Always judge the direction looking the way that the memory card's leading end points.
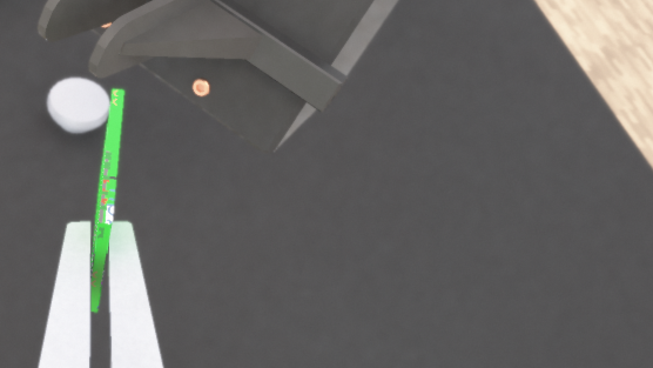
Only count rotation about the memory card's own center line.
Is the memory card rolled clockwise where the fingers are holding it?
yes
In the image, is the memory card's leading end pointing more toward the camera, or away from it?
away
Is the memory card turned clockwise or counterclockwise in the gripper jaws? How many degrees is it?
clockwise, 6°
